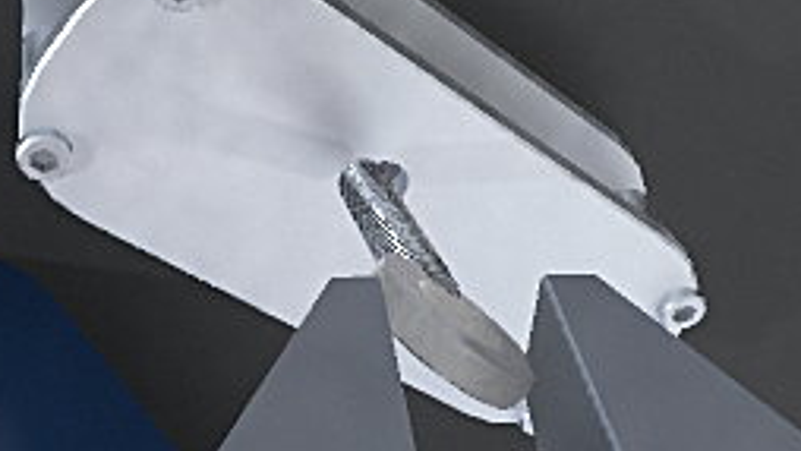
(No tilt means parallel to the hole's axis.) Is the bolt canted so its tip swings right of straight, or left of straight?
Left
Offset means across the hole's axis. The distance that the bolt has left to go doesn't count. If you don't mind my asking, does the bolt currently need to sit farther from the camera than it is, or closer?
farther
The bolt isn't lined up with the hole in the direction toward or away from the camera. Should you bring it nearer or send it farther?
Farther
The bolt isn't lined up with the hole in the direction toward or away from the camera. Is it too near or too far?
Too near
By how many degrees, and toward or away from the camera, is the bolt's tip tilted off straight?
16 degrees, away from the camera.
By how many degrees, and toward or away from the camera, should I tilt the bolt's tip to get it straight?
16 degrees, toward the camera.
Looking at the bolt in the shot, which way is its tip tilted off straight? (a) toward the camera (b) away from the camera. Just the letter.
b
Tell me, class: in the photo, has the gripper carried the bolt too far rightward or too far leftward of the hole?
It has carried it too far leftward.
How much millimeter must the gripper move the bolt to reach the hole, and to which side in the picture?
2 mm to the right
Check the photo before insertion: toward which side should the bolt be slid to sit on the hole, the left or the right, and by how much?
The right, 2 mm
